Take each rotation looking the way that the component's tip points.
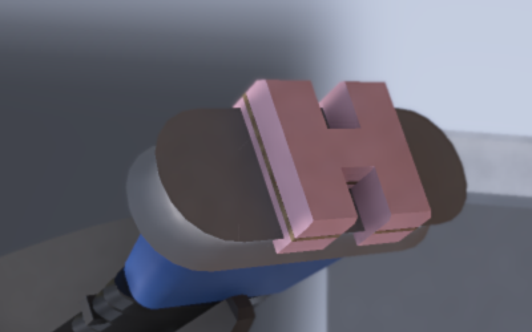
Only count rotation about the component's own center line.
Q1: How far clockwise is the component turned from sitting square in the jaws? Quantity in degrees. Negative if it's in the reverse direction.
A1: -11
